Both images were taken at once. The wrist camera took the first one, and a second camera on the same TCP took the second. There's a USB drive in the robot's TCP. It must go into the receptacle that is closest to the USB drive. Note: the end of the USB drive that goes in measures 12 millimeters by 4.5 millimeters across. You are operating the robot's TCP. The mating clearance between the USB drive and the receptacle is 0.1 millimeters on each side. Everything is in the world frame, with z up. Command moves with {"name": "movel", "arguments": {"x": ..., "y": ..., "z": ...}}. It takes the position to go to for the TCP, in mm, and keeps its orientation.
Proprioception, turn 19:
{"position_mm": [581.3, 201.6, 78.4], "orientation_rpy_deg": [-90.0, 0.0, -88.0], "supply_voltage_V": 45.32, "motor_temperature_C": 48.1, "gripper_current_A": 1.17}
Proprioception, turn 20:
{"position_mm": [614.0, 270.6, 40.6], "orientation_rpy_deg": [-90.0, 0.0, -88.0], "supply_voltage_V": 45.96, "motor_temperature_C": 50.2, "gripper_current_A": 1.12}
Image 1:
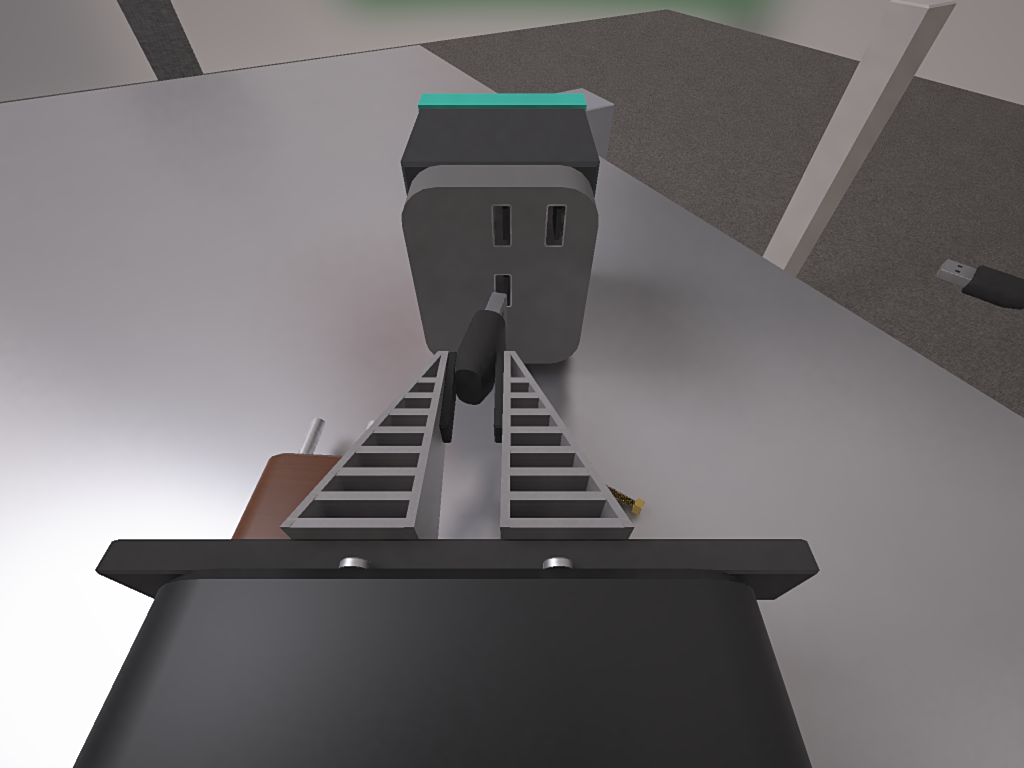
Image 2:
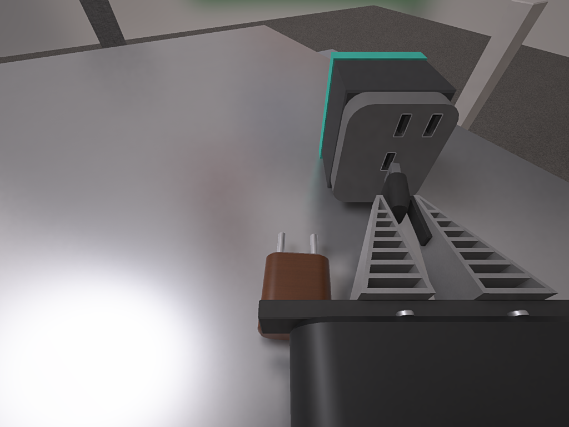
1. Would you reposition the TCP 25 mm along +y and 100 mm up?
{"name": "movel", "arguments": {"x": 614.0, "y": 295.6, "z": 140.6}}
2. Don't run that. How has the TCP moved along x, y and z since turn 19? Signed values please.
[32.7, 69.0, -37.8]
